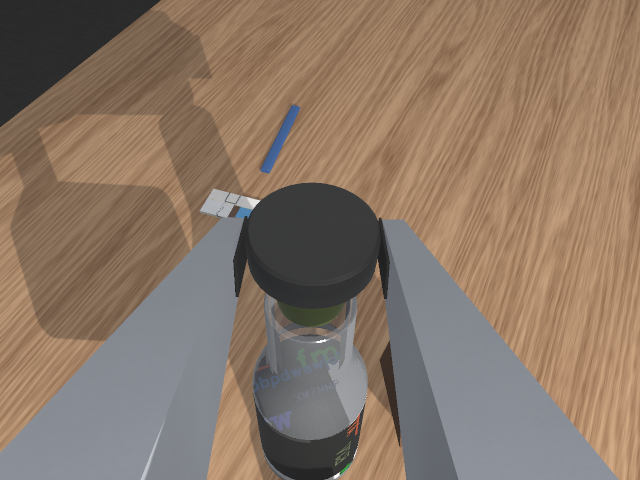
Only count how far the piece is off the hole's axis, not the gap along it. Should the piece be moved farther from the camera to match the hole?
Yes
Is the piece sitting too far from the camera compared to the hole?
No
